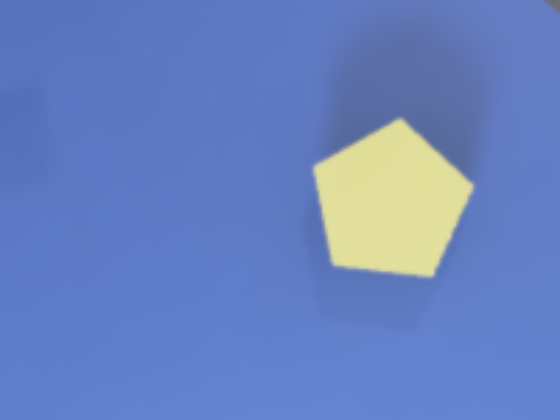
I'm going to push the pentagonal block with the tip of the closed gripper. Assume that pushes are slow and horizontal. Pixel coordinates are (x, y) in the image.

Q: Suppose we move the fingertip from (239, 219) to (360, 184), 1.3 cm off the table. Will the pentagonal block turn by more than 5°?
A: Yes.
